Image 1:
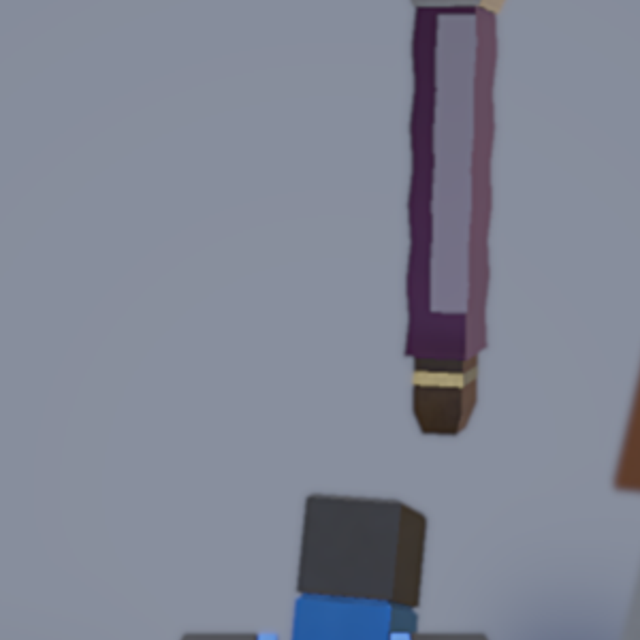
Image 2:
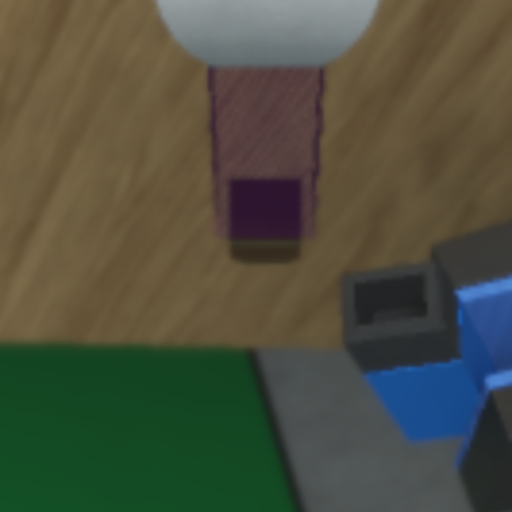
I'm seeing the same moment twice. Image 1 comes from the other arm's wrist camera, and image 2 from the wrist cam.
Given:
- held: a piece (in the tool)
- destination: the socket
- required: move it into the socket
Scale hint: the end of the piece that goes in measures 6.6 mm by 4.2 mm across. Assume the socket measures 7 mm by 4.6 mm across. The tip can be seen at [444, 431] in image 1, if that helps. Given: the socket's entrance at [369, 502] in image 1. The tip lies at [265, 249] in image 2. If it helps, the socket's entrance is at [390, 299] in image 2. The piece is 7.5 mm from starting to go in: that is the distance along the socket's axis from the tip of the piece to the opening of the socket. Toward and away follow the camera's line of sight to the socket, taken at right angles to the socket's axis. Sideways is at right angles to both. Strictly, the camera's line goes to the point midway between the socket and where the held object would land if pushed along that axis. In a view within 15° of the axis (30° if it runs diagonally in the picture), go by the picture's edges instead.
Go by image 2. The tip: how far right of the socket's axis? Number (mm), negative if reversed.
-7.4
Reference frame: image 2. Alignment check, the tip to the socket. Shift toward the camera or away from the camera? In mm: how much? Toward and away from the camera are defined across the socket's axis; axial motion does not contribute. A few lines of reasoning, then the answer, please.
Image 2: tip at [265, 249], socket at [390, 299]
Image 1: tip at [444, 431], socket at [369, 502]
Let g be the gap along the axis, d the offset away from image 2's camera, and s the offset to the right in image 2
s ≈ -7.4 mm
In image 2 it looks 10.0 mm out along the axis: 0.5 g + 0.86 d + 0.04 s = 10.0
In image 1 it looks 6.6 mm out along the axis: 1.0 g - 0.02 d + 0.09 s = 6.6
Solving: g = 7.4 mm, d = 7.7 mm
Answer: Toward, 7.7 mm
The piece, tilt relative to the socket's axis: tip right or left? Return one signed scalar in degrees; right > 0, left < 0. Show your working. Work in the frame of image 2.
Tip at [265, 249]
30 mm back along its center line: [266, 68]
If it were straight, that would be at [148, 80]
The difference has a component of 105.7 px right
At about 12.49 px/mm, that's 105.7 / 12.49 = 8.5 mm
Its back end leans asin(8.5 / 30) = 16° that way, so its tip points left
Answer: -16
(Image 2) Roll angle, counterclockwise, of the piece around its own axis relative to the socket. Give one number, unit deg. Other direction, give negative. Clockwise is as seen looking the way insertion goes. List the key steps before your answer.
Across its tip, its midline runs from [241, 249] to [289, 249]
Matched to the socket, that would run from [241, 249] to [289, 249]
So it's rolled about 0°
Answer: 0
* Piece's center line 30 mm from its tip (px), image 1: [455, 62]
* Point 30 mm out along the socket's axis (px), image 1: [405, 131]
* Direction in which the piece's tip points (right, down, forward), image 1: [-0.01, 0.98, 0.21]
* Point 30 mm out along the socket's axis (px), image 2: [295, 140]
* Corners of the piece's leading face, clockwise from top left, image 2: [241, 236], [288, 236], [289, 262], [240, 262]
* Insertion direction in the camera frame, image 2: [0.32, 0.48, 0.82]
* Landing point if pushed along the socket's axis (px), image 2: [289, 284]
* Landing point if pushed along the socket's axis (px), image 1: [436, 519]
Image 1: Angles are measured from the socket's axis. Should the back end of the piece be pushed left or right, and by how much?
Right, 4°
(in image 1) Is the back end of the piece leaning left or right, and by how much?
Left, 4°
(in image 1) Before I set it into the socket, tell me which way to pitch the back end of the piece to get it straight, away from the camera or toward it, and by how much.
Away from the camera by 18°
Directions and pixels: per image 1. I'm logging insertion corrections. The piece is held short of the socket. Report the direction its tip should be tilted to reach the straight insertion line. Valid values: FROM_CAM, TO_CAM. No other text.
TO_CAM
